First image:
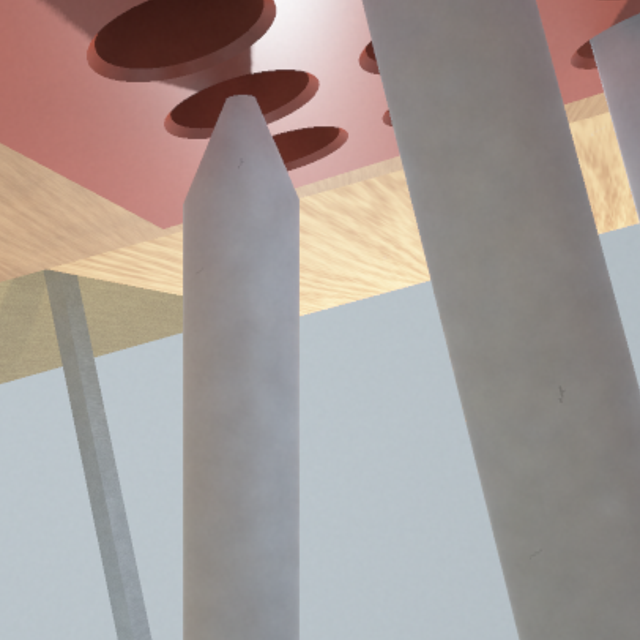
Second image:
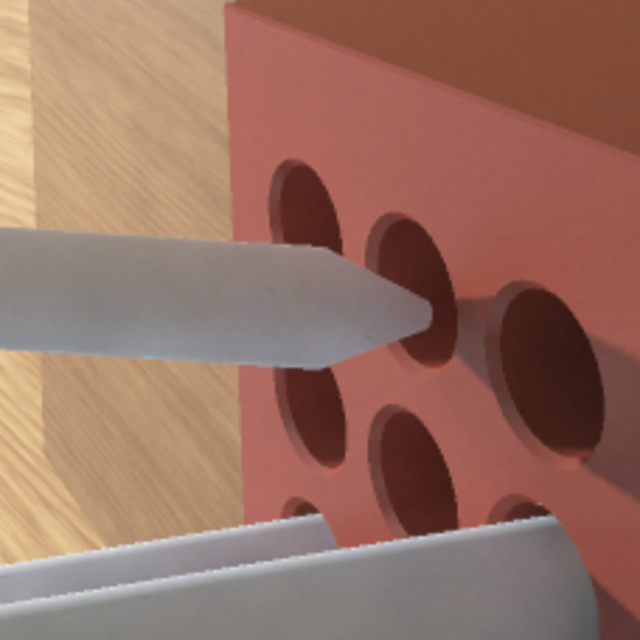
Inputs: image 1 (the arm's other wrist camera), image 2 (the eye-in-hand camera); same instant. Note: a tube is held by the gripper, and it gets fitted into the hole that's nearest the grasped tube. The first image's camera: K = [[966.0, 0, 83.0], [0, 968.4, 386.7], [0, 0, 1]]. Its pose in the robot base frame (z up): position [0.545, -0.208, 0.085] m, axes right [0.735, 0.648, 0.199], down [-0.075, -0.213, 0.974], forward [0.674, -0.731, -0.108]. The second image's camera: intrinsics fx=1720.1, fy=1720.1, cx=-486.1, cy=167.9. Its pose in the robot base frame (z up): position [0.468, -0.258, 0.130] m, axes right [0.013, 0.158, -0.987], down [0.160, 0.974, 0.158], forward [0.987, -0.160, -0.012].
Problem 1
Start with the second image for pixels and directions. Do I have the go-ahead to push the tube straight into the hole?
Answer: Not yet. Tilt the tube's rear end 12 deg down in the image and 4 deg farther from the camera, pivoting on its leading end. Move the tube 2 mm up in the image and 2 mm farther from the camera. Then slide it straight in.
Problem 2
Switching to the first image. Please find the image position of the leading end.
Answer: x=240, y=99
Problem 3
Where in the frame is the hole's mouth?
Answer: x=240, y=106
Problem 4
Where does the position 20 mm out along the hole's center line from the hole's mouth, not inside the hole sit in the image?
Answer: x=287, y=312
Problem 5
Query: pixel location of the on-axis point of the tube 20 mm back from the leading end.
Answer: x=240, y=320
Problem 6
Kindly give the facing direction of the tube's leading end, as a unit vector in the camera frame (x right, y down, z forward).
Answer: [0.00, -1.00, 0.00]
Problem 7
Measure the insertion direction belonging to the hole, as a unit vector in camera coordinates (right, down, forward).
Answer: [-0.20, -0.97, 0.11]
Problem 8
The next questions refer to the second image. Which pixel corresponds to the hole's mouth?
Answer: x=408, y=294
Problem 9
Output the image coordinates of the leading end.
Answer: x=423, y=314
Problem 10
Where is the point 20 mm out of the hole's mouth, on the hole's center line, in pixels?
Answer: x=184, y=331
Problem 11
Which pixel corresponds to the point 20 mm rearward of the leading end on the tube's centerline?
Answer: x=196, y=300
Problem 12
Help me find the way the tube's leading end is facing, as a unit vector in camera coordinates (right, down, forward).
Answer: [1.00, 0.07, 0.05]
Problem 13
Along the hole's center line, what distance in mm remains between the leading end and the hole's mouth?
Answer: 0 mm
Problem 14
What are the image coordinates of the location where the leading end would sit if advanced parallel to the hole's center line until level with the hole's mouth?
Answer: x=428, y=313
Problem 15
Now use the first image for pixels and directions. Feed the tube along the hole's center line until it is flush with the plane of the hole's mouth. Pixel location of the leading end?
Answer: x=239, y=94
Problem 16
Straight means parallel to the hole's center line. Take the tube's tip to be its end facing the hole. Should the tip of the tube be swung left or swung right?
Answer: It should be swung left.
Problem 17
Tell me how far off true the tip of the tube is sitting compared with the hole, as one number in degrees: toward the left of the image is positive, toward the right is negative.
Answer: -13°
